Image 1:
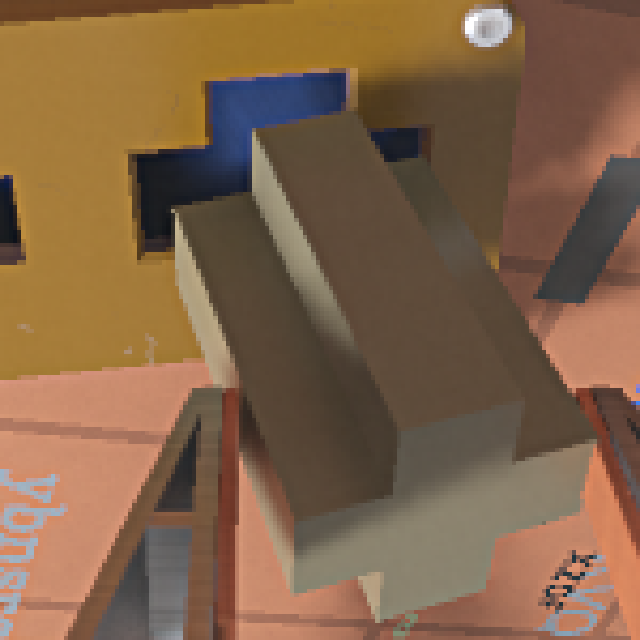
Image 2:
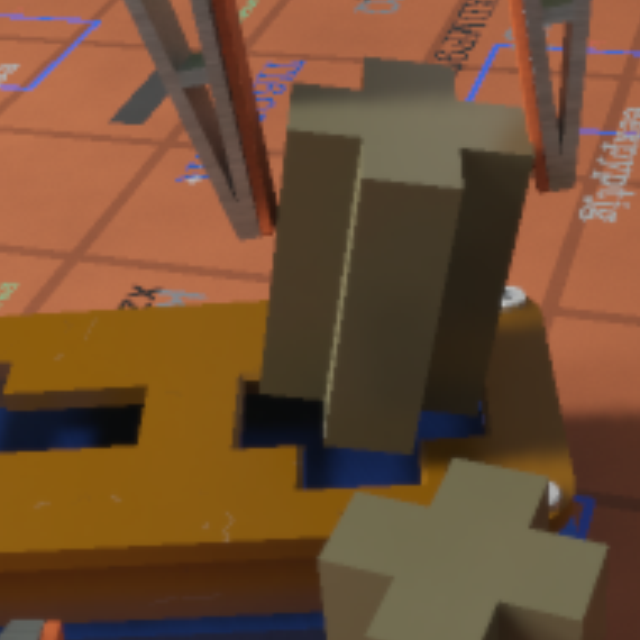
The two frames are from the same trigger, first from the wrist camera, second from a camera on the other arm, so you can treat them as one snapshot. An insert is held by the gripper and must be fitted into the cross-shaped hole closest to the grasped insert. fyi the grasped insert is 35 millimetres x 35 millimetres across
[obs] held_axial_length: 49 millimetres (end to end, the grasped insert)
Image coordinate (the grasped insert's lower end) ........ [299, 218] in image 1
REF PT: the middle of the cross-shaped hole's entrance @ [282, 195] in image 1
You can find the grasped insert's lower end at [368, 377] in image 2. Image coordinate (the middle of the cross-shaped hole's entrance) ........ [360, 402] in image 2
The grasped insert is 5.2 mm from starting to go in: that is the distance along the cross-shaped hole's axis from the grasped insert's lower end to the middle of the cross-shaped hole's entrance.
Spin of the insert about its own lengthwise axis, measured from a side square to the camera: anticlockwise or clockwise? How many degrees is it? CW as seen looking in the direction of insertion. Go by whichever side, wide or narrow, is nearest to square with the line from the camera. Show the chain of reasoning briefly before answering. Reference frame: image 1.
Across its leading end, its midline runs from [175, 245] to [418, 193]
Square to the camera, that would run from [184, 275] to [415, 161]
So it's rolled about 20° clockwise
Answer: clockwise, 20°
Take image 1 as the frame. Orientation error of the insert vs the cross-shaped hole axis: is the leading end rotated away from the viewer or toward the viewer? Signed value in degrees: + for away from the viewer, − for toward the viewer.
-4
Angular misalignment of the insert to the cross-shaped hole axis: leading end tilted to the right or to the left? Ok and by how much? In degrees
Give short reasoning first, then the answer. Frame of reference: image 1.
Leading end at [299, 218]
30 mm back along its center line: [381, 386]
If it were straight, that would be at [336, 387]
The difference has a component of 44.7 px to the right
At about 8.44 px/mm, that's 44.7 / 8.44 = 5.3 mm
Its back end leans asin(5.3 / 30) = 10° that way, so its leading end points to the left
Answer: left, 10°
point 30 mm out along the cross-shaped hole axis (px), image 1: [315, 356]
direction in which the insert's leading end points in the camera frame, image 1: [-0.30, -0.59, 0.75]
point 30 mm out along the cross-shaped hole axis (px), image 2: [347, 249]
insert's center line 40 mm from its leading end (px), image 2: [402, 169]
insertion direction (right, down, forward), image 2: [0.09, 0.83, 0.55]
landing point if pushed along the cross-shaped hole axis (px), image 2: [370, 402]
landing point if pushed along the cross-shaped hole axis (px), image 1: [294, 194]
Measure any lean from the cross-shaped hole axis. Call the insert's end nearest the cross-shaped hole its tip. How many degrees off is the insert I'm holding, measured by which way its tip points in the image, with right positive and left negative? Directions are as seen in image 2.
-11°
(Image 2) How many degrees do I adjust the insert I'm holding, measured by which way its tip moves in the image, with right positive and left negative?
11°
